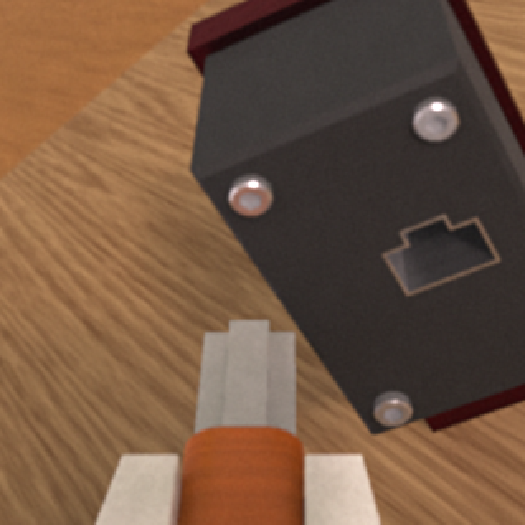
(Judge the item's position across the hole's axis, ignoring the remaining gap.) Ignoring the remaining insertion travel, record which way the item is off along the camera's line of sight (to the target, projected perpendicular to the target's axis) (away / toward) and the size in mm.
Away, 13.0 mm

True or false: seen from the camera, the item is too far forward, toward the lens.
False

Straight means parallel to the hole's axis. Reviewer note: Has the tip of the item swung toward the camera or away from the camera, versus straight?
The tip has swung 3° toward the camera.

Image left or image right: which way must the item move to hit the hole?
Image right

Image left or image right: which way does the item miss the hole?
Image left

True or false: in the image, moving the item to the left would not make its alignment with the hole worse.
False

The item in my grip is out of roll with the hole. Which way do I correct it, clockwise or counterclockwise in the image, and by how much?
Counterclockwise, by 27°.

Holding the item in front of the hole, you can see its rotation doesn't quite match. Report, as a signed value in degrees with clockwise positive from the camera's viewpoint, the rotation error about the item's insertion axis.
+27 degrees
